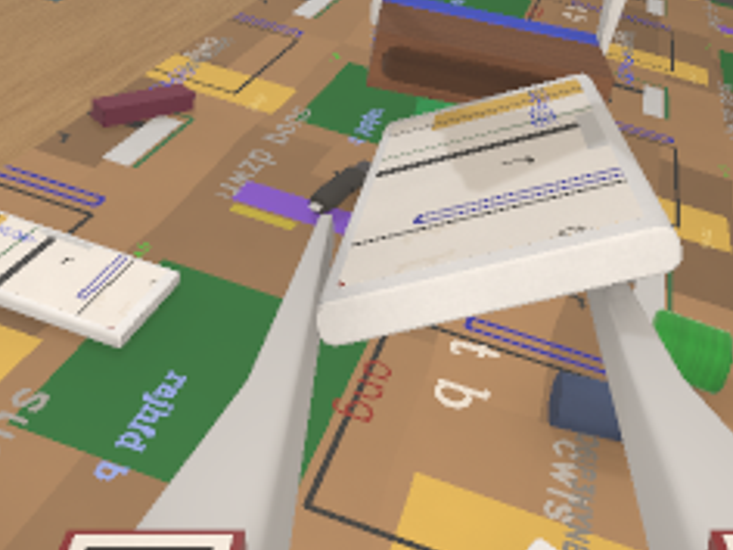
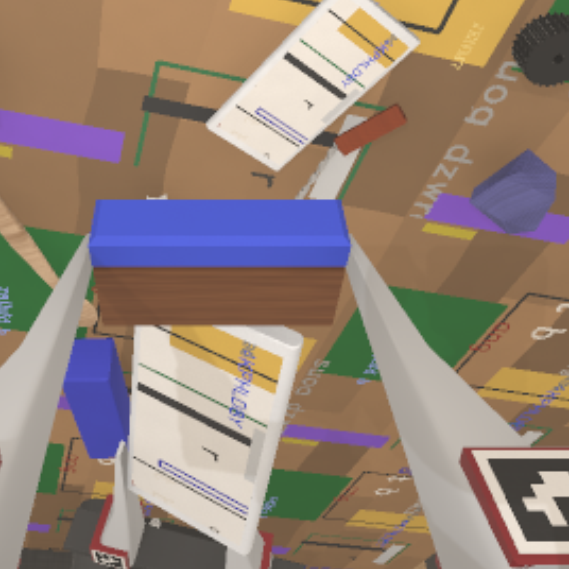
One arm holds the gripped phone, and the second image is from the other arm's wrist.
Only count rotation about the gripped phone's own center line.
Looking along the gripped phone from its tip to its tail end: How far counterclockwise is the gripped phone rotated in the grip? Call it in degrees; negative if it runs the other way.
-15

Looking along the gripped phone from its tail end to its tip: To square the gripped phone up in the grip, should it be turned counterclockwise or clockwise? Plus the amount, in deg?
15 degrees clockwise
